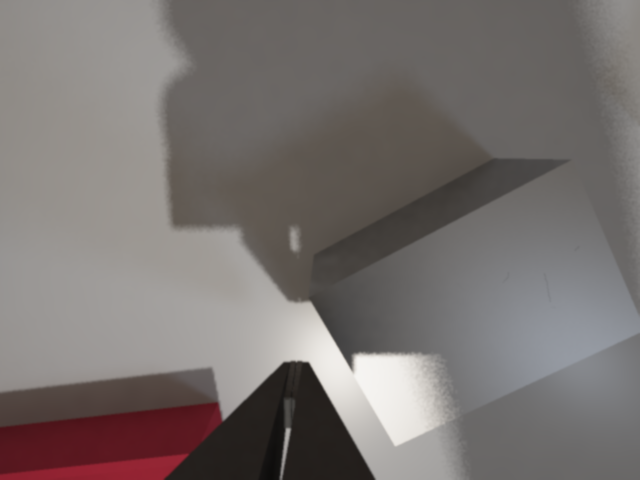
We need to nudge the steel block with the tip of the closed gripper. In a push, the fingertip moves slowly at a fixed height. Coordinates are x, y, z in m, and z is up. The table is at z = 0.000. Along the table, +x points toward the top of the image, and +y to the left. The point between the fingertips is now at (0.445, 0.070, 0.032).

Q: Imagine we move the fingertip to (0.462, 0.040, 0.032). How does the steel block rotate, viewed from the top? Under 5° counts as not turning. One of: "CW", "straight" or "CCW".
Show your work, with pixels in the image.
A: The push goes from (296, 373) to (389, 324).
In the image, it goes mostly right.
The center of mass is at (450, 285). Projected to the push's height, it's at (457, 293).
The push's line passes through the center of mass.
Pushing right, through the center of mass, slides it with almost no turn.
Answer: straight

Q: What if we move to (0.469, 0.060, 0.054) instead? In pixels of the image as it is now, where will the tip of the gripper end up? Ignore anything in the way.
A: (330, 332)

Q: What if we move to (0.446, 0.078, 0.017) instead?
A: (277, 346)

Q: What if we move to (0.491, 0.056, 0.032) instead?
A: (341, 235)

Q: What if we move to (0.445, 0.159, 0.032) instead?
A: (32, 371)

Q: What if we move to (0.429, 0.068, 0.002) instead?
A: (307, 369)
